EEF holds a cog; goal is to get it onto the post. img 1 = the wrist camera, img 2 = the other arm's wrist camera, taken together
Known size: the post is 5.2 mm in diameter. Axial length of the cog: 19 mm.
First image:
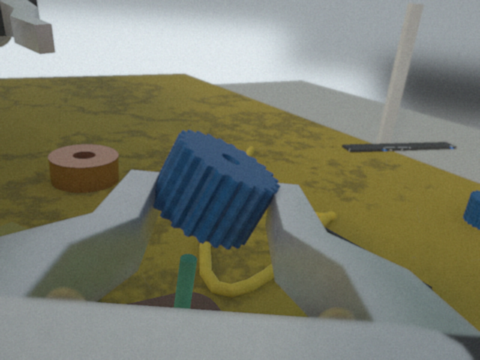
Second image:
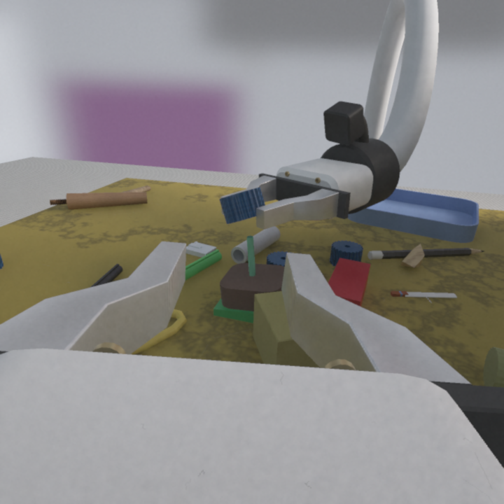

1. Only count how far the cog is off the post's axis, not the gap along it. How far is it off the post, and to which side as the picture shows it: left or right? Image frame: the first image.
2 mm to the right
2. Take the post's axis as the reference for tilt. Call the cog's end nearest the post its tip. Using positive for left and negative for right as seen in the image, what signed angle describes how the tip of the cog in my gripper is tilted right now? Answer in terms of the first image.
19.2°
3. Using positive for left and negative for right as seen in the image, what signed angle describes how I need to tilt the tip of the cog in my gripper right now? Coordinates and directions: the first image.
-19.2°
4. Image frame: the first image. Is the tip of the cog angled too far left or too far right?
Too far left
